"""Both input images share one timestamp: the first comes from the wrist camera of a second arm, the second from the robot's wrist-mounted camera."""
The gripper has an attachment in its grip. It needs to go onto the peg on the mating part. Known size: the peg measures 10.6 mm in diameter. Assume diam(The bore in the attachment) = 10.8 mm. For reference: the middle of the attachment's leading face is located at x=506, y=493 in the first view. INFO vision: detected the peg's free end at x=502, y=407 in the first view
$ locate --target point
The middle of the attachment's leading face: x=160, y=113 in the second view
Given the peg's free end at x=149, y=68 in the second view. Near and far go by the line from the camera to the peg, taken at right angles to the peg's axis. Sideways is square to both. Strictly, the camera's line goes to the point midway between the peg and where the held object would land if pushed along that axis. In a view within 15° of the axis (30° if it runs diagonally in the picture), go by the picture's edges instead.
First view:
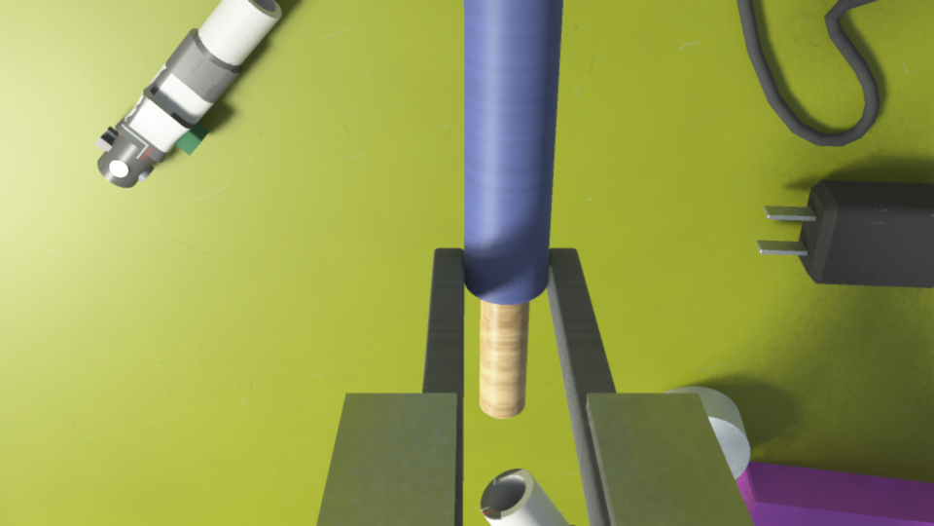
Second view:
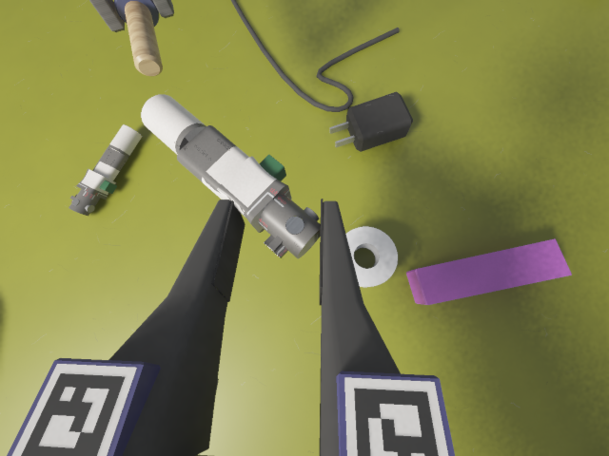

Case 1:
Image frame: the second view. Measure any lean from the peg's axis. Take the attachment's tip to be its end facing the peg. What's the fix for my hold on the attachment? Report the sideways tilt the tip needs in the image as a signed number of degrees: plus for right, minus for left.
28°
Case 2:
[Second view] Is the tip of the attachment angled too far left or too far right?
Too far left
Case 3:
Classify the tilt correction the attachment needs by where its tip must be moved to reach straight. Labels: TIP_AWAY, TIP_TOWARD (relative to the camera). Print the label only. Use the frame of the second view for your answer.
TIP_TOWARD
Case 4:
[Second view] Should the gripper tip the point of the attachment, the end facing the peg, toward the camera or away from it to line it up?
Toward the camera
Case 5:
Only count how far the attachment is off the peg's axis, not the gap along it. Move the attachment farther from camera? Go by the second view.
Yes
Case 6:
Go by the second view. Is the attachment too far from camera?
No
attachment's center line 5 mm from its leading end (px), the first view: x=516, y=505
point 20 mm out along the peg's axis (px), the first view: x=500, y=470
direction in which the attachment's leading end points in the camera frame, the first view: [-0.51, -0.74, -0.45]
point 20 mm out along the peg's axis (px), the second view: x=156, y=105
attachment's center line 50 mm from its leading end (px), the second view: x=249, y=189
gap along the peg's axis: 26 mm
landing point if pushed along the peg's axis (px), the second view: x=150, y=63
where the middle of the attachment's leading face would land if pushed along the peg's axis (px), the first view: x=509, y=412
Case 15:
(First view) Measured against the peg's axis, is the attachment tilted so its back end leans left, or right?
right
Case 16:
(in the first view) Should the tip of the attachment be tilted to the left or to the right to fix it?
The tip should be tilted to the right.
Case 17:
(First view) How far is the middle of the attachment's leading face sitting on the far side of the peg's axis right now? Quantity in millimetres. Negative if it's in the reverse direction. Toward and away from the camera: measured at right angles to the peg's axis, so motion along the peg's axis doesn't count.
-2
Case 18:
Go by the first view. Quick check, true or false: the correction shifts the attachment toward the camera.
False
